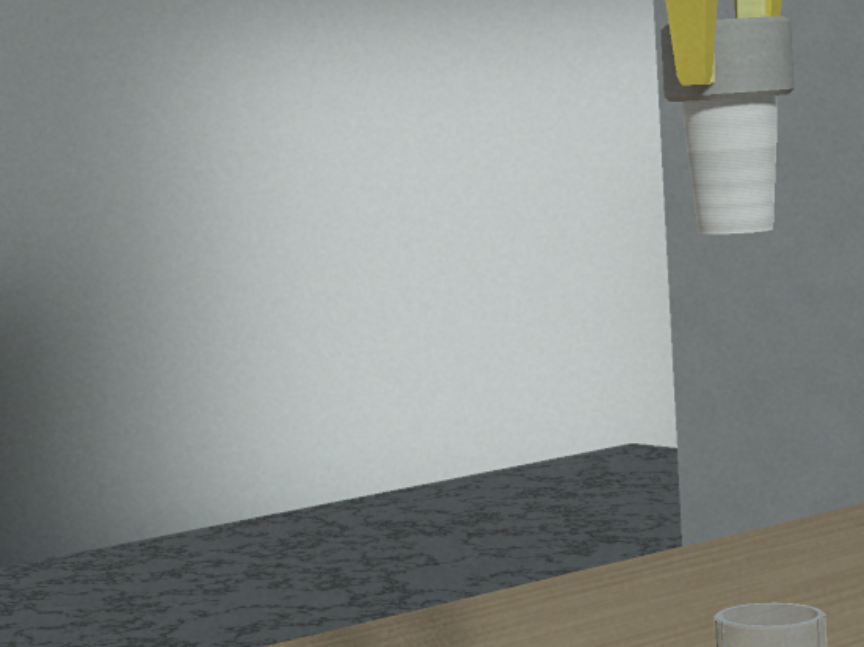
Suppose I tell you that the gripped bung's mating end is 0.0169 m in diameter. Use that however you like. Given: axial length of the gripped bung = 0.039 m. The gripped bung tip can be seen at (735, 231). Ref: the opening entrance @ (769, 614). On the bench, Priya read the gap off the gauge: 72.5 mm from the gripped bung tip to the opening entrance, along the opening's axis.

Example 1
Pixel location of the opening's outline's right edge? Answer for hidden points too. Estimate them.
(818, 613)
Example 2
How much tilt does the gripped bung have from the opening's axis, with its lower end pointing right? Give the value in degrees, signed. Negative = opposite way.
0
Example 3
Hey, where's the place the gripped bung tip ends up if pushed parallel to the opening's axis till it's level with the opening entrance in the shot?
(755, 614)
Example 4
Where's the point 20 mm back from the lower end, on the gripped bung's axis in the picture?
(730, 123)
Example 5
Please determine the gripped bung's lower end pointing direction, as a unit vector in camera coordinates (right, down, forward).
[0.07, 0.99, 0.08]
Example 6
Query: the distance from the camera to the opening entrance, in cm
44.4 cm
